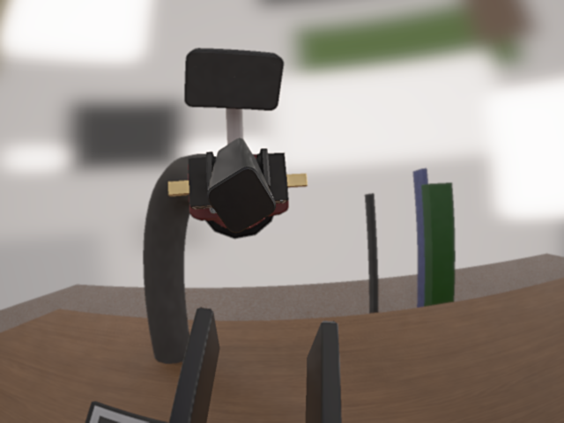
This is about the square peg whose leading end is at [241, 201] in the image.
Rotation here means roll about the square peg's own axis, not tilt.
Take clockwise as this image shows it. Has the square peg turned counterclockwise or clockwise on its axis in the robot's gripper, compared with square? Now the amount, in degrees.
Counterclockwise, 28°
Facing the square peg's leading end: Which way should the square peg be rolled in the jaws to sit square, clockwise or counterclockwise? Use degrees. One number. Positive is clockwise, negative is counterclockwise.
28
